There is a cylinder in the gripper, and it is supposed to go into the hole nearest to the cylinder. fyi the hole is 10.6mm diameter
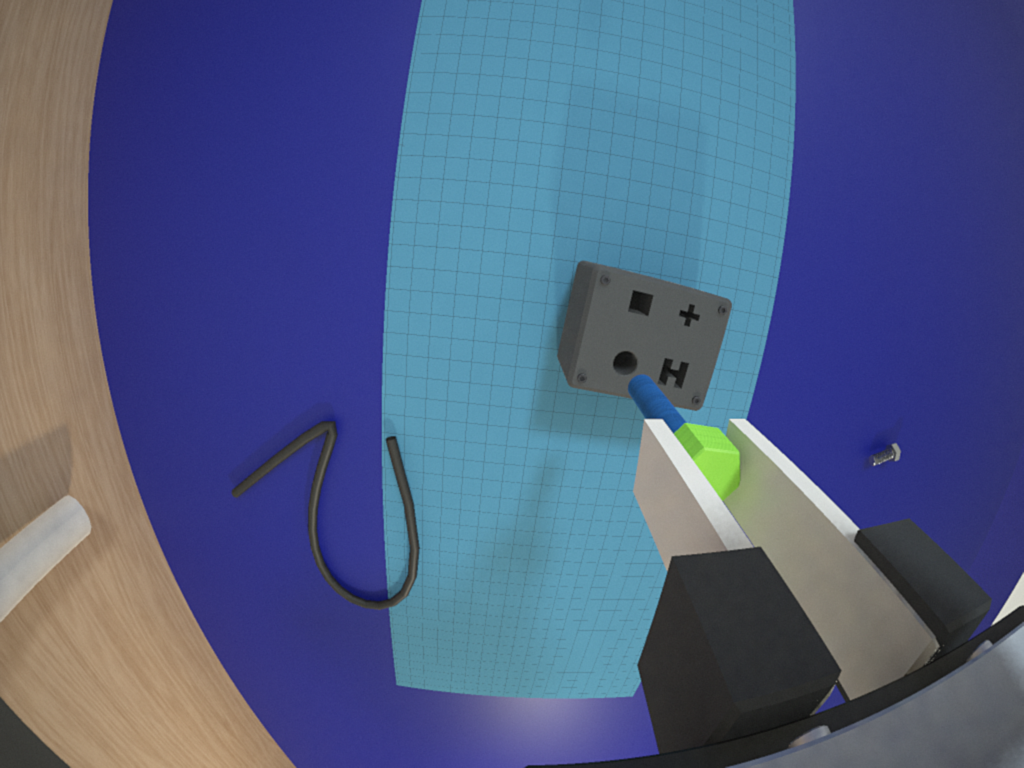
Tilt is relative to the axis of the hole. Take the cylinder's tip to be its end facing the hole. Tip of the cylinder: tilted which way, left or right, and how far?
2° to the left
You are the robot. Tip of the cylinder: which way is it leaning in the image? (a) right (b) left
b
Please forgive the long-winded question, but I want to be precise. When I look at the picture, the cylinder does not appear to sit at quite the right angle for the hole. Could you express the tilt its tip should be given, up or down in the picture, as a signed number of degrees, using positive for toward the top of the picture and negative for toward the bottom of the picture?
-5°
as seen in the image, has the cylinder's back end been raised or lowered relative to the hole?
it's been lowered.
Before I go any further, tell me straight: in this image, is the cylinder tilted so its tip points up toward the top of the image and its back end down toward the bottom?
Yes
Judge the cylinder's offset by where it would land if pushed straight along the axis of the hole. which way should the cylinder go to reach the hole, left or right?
right
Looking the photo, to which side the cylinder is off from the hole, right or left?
Left
